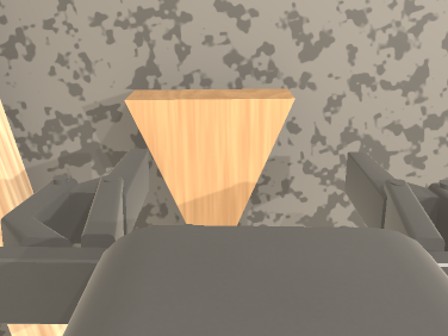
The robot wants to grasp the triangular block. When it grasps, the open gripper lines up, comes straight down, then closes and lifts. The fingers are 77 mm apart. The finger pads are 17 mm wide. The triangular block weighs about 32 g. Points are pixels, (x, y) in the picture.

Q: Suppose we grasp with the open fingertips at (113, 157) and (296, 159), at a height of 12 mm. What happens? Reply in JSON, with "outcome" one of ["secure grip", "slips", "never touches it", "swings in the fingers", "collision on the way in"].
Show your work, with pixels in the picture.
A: Way in: clear.
The fingers overlap it by 8 mm from their tips.
Width at the pads: 49 mm
Once gripped, the pads press on it about 25° from head-on.
Weight: about 32 g
Center of mass: (211, 154), 1 mm horizontally from the middle of where it's gripped
The pads can hold that.
Answer: {"outcome": "secure grip"}
